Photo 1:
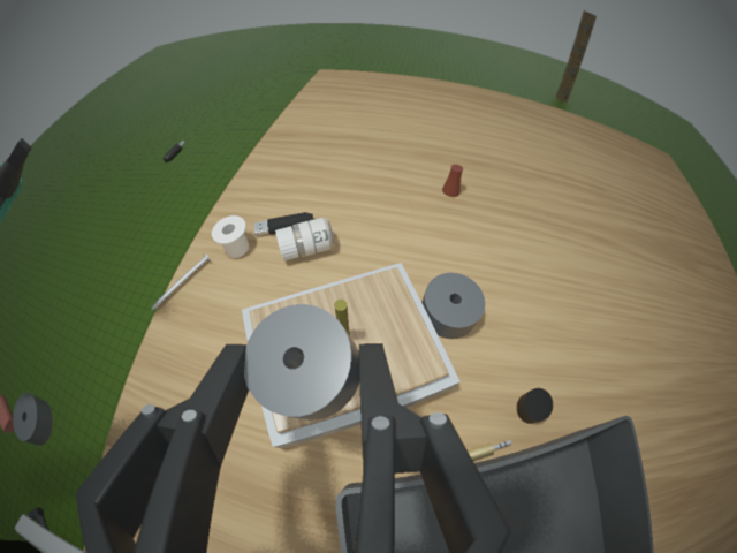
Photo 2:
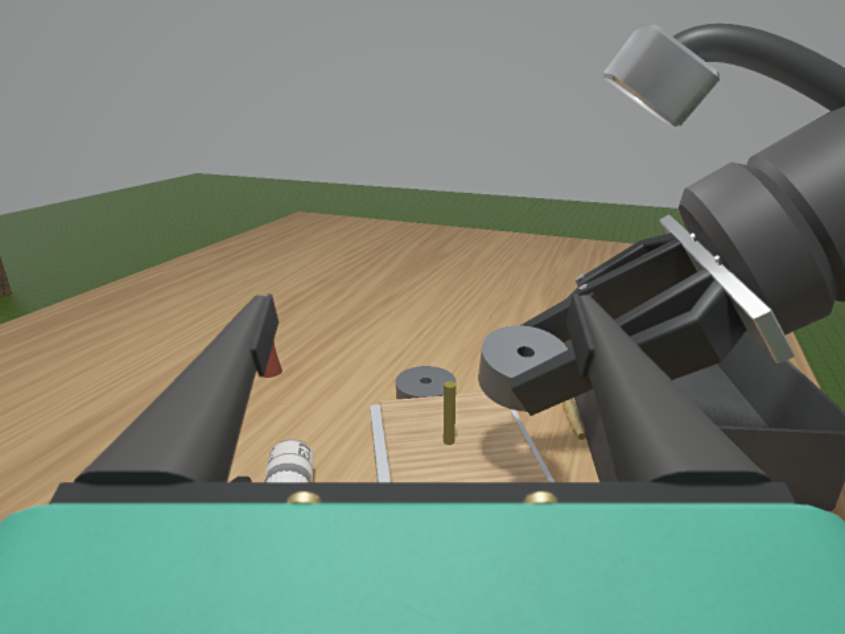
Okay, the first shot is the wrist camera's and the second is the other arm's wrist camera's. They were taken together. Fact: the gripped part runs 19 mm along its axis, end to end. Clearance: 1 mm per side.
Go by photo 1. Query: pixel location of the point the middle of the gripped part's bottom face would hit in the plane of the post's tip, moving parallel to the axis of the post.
[315, 377]
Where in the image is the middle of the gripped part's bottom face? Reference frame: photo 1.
[311, 369]
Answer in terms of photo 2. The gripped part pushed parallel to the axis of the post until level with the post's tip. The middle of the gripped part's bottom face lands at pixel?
[518, 401]
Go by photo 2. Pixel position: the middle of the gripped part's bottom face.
[520, 381]
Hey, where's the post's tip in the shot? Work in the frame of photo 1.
[340, 304]
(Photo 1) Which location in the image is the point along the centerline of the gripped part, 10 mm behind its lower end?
[302, 364]
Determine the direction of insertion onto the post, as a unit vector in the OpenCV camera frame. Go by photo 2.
[0.00, 0.91, 0.40]
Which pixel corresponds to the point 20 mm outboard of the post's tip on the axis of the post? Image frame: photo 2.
[450, 351]
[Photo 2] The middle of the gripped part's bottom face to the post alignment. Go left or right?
Left
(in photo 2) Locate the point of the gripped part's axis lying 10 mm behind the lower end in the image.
[523, 366]
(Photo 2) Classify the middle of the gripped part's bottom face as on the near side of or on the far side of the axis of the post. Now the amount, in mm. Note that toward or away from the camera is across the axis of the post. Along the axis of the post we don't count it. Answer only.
Near side, 13 mm
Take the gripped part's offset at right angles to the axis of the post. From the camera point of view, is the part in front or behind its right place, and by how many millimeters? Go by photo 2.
In front, 13 mm
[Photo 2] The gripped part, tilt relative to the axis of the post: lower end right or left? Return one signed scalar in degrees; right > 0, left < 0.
-3.9
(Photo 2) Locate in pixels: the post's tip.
[450, 384]
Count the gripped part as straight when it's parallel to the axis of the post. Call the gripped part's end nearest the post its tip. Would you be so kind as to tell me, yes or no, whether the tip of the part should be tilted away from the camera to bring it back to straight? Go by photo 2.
No
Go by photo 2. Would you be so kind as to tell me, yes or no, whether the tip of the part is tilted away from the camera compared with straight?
Yes
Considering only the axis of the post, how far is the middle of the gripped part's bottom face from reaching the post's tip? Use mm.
12 mm
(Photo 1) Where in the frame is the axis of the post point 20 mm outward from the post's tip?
[338, 283]
